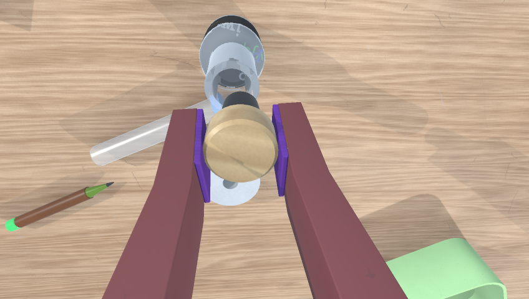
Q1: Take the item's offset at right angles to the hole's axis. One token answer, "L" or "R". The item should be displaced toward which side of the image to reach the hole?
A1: L

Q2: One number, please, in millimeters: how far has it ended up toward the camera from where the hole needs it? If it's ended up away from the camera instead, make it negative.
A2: -4.1 mm

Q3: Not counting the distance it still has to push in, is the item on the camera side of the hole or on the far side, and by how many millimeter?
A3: On the far side, 4.1 mm.

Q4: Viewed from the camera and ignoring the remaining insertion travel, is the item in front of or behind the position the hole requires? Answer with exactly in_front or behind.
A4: behind
